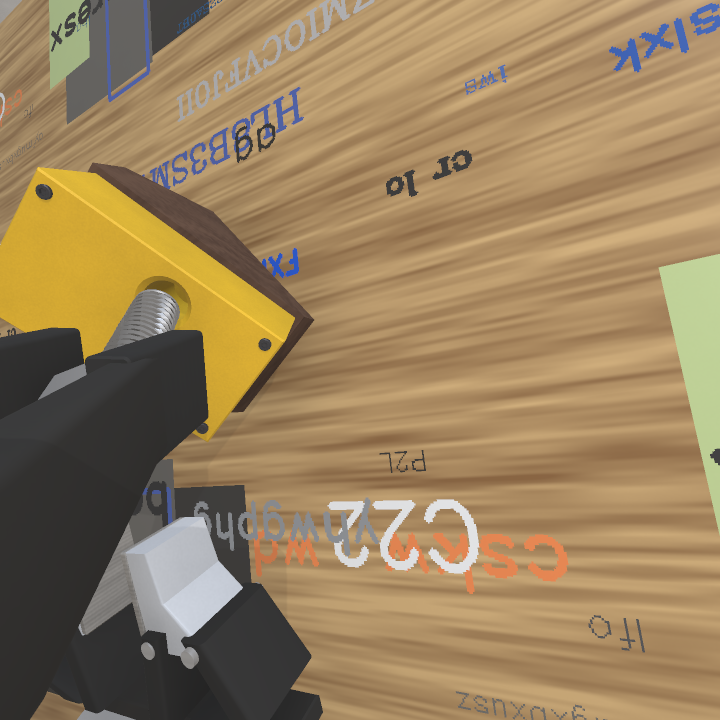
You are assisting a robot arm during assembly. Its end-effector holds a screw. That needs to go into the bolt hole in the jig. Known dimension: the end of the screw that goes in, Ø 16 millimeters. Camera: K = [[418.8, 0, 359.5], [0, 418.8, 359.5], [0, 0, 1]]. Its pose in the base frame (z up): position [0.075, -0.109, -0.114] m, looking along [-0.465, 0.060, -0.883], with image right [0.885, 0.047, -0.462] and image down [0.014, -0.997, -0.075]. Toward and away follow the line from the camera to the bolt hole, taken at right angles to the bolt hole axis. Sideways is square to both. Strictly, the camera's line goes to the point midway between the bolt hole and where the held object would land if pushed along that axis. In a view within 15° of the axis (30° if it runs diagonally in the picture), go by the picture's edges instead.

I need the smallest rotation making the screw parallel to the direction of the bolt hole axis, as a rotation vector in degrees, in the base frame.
[-16, -6, 7]
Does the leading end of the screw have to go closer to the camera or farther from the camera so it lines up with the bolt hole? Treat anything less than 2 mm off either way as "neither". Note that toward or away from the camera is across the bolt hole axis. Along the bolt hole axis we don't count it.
neither
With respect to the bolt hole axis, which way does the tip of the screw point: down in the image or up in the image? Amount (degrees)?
up, 18°
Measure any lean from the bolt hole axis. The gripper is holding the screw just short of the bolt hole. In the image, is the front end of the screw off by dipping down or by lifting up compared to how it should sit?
up
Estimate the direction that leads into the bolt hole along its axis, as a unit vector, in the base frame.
[-0.47, 0.41, -0.79]
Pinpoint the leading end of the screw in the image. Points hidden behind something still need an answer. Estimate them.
[157, 307]
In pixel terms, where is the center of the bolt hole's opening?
[163, 303]
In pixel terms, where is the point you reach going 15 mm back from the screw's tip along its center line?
[145, 331]
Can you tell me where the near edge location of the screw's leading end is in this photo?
[173, 298]
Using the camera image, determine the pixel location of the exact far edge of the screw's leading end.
[141, 315]
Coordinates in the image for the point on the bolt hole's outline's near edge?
[181, 293]
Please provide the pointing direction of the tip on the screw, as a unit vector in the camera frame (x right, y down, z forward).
[-0.11, -0.62, 0.77]
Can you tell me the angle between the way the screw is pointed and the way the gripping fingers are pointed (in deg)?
28°
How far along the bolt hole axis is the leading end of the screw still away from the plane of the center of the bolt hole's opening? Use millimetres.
4.9 mm
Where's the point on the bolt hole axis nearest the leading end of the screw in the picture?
[157, 306]
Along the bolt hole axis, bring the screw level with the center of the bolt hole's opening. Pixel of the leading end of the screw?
[162, 304]
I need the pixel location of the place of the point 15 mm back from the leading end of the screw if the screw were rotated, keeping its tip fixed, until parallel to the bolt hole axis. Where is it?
[138, 318]
